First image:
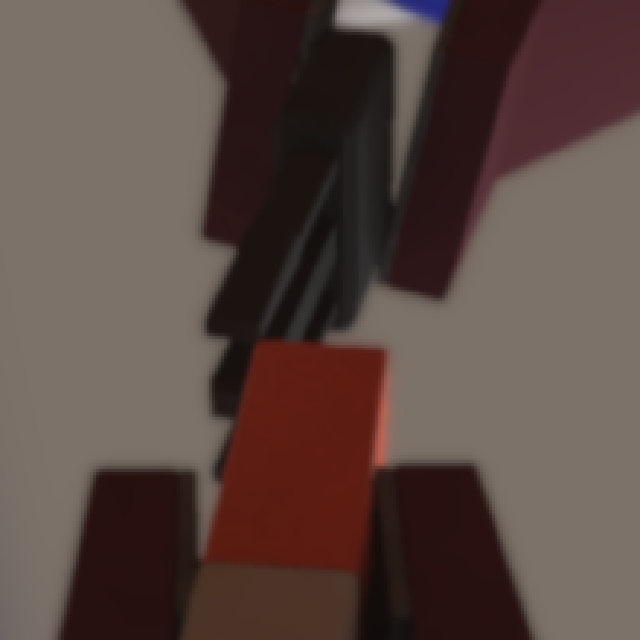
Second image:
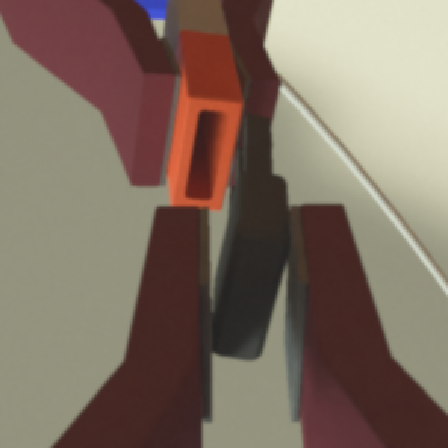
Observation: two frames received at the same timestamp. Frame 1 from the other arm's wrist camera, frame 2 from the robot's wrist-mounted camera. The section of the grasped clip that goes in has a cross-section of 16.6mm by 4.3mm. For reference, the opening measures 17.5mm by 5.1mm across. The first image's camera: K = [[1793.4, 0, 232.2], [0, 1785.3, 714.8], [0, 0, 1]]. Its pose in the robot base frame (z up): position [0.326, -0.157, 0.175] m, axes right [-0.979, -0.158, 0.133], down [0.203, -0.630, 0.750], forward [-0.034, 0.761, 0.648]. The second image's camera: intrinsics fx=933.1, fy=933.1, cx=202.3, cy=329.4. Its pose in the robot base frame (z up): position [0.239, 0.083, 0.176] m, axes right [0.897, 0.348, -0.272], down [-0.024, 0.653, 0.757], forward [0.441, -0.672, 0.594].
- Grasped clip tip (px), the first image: (235, 406)
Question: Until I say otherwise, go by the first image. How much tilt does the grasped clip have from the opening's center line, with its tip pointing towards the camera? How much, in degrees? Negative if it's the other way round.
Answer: -5
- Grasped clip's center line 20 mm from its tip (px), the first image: (296, 269)
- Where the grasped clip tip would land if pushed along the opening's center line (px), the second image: (247, 145)
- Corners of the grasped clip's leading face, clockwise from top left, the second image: (245, 112), (271, 117), (252, 198), (228, 193)
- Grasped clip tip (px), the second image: (249, 156)
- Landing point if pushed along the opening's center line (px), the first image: (229, 431)
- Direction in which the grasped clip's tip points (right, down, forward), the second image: [0.04, -0.58, 0.82]
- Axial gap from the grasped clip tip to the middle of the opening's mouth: 4 mm
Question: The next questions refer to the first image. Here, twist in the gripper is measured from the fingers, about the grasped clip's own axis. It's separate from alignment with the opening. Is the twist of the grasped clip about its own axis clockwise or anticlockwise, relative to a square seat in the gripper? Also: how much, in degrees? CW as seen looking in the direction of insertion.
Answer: Clockwise, 11 degrees
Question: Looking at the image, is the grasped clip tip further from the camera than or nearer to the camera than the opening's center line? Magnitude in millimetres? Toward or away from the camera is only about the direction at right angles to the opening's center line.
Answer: Nearer, 2 mm
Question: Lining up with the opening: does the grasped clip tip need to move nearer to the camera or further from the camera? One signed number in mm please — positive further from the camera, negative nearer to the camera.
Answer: 2
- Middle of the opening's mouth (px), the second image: (205, 156)
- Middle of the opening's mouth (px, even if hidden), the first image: (319, 471)
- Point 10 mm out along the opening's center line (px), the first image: (332, 402)
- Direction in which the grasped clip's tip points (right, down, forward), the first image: [-0.25, 0.69, -0.68]
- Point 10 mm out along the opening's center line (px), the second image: (210, 187)
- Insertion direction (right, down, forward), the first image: [-0.13, 0.65, -0.75]
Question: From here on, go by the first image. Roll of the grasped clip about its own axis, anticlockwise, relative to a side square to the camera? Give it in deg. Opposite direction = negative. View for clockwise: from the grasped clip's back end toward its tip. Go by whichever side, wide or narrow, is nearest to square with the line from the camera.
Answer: -22
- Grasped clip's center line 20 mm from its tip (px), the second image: (249, 212)
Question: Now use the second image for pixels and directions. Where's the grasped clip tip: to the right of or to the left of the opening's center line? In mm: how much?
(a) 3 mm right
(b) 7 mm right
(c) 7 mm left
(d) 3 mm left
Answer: b
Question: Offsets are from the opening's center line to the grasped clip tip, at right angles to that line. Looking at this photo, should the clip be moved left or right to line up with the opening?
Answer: It should be moved left.
